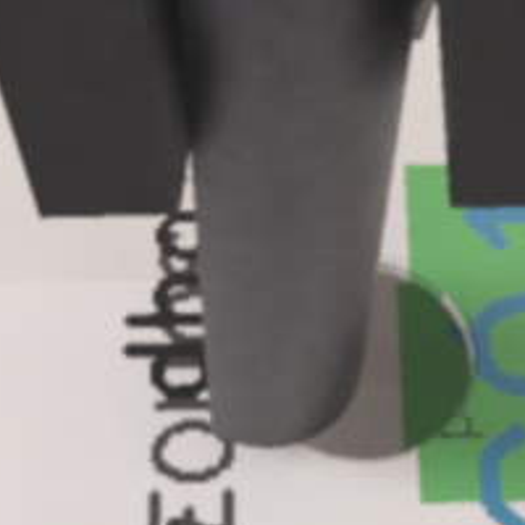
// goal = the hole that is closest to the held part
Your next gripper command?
Swing the held part's top 2.9° left, pivoting on its tip. Move the held part 5.7 mm right. Then push it straight in.
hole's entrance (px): [365, 354]
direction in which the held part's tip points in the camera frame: [-0.03, 0.48, 0.88]
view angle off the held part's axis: 23.1°
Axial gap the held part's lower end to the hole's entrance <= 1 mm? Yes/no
yes
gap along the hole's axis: 0.4 mm
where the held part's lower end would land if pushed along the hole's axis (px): [268, 360]
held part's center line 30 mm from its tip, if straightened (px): [235, 70]
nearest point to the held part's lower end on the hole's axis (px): [365, 351]
